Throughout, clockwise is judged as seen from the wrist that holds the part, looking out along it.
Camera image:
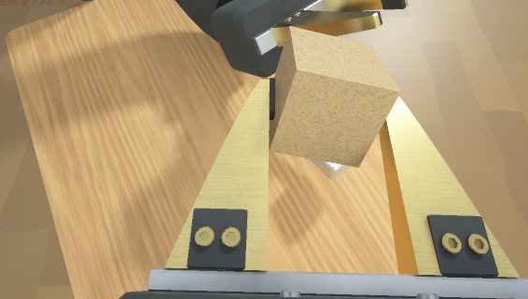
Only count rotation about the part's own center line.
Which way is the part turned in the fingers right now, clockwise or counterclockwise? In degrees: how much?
12 deg clockwise
